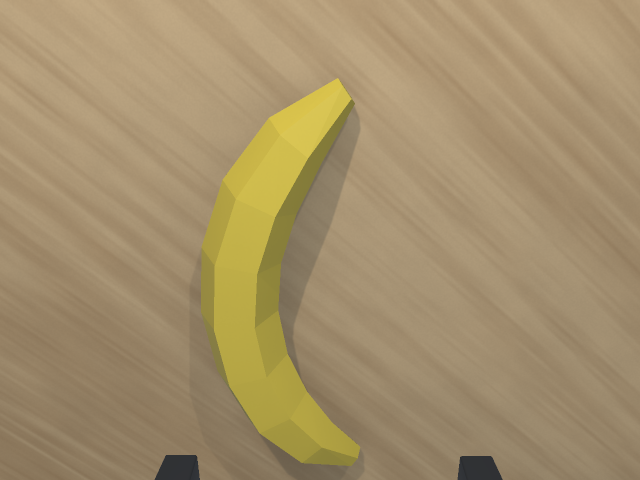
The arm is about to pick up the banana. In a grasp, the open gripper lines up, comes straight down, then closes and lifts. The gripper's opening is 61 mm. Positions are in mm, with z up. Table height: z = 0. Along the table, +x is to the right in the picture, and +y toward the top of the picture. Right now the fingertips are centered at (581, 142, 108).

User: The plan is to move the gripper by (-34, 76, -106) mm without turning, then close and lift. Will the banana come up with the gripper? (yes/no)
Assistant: no
